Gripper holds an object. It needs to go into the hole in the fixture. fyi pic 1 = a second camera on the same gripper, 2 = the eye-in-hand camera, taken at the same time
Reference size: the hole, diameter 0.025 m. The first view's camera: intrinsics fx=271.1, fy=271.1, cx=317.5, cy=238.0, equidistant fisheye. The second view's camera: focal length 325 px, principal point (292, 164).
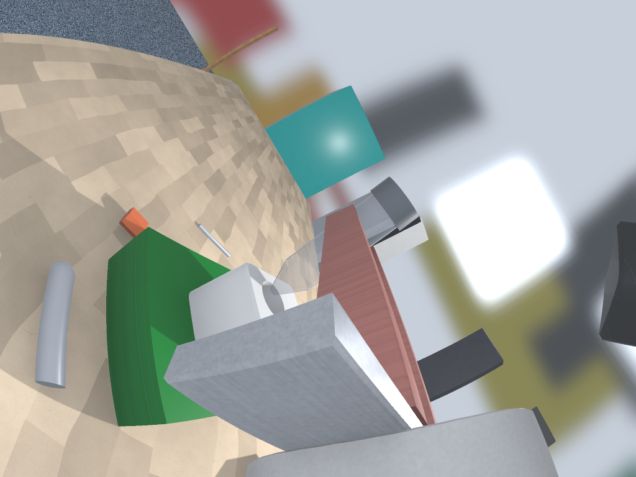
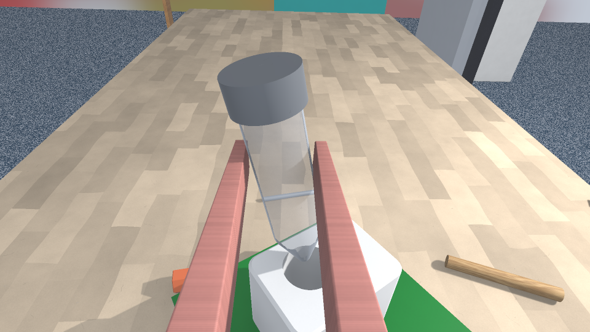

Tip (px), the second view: (304, 256)
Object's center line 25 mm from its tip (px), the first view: (303, 269)
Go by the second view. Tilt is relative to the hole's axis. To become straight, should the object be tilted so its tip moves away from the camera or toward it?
It should be tilted so its tip moves toward the camera.
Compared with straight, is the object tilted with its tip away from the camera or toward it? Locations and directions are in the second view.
It's tilted with its tip away from the camera.
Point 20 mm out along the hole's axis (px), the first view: (302, 286)
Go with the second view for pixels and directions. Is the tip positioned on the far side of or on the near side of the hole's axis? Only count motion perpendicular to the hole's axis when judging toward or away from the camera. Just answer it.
Far side
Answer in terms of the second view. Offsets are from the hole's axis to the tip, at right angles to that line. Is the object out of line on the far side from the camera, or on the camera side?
On the far side from the camera, 5 mm.
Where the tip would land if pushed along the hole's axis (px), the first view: (272, 292)
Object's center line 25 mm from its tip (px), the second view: (296, 222)
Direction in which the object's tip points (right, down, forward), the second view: [0.17, 0.79, 0.60]
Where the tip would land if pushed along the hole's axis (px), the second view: (304, 257)
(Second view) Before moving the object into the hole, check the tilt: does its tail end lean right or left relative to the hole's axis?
Left
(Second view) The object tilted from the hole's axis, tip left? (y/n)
No
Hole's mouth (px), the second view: (308, 266)
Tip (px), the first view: (273, 291)
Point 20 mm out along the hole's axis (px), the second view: (311, 238)
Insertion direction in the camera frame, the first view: [-0.88, 0.44, 0.16]
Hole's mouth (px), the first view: (273, 299)
